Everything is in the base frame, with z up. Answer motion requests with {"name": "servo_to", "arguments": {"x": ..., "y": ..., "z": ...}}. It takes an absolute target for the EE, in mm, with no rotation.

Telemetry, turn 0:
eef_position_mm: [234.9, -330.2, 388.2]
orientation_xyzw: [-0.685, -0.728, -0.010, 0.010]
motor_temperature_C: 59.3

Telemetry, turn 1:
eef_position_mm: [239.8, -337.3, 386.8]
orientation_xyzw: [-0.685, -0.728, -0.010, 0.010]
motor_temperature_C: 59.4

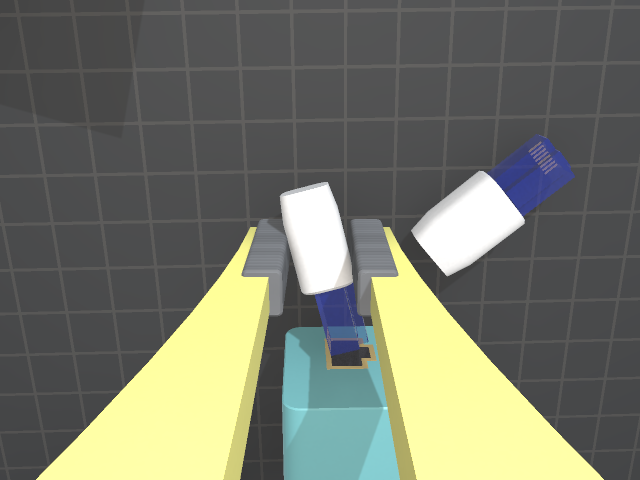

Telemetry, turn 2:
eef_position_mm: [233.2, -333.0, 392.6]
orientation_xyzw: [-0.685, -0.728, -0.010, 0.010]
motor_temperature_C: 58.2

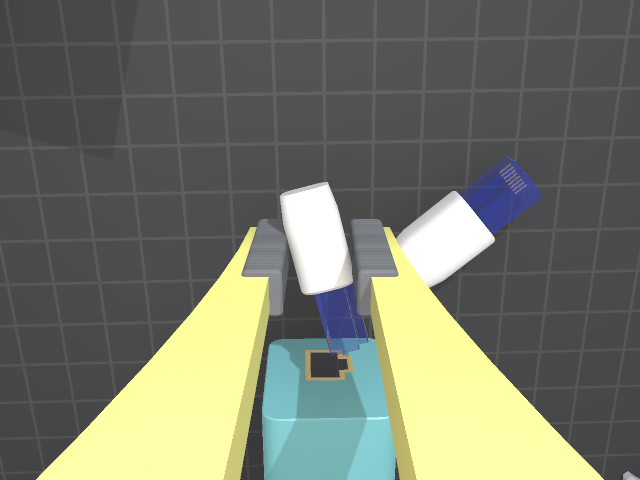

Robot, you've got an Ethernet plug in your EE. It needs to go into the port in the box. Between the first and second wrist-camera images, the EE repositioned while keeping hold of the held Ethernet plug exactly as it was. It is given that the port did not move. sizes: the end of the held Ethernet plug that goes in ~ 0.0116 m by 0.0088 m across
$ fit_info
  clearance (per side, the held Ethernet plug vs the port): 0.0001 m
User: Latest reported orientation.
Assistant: [-0.685, -0.728, -0.010, 0.010]

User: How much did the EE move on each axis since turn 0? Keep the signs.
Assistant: [-1.7, -2.8, 4.4]

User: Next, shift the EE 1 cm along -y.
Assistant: {"name": "servo_to", "arguments": {"x": 233.2, "y": -343.0, "z": 392.6}}
